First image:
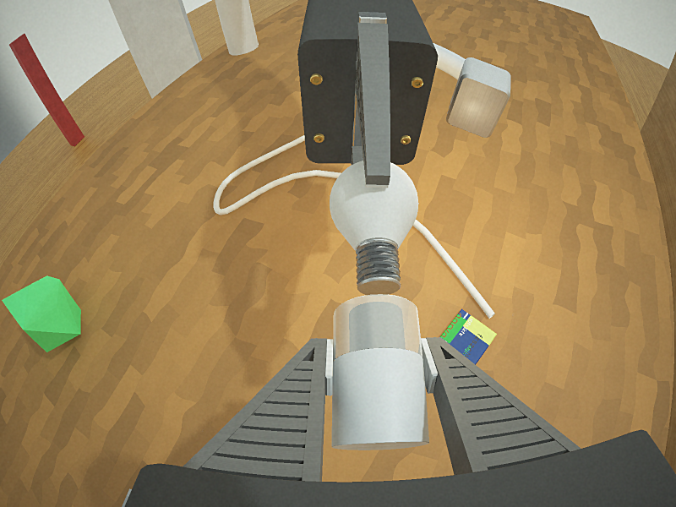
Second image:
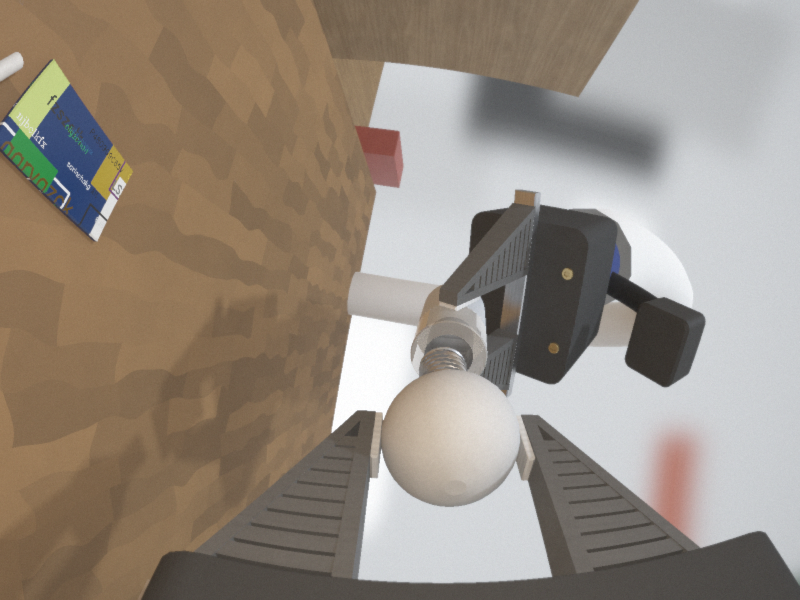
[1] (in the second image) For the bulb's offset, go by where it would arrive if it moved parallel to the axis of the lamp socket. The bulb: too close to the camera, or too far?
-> Too close
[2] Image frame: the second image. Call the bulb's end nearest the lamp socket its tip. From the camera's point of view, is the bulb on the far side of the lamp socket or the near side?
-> The near side
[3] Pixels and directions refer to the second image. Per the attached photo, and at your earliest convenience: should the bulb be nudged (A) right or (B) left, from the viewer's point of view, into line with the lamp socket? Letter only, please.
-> A
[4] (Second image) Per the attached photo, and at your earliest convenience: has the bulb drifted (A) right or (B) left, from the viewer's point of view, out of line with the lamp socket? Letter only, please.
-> B
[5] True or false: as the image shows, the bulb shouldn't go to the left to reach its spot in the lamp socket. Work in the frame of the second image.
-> True
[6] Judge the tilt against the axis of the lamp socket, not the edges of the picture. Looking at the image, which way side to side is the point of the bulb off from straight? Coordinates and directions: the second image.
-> Left
